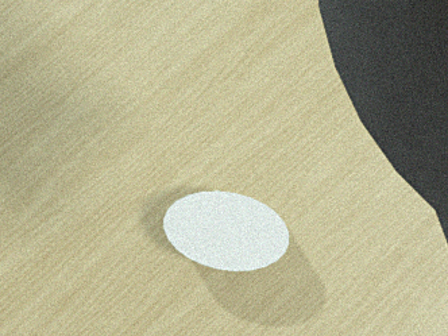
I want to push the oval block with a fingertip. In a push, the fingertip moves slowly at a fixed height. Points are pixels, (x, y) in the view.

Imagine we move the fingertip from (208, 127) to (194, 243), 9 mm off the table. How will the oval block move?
It slides, and turns counterclockwise by about 45° (seen from above).
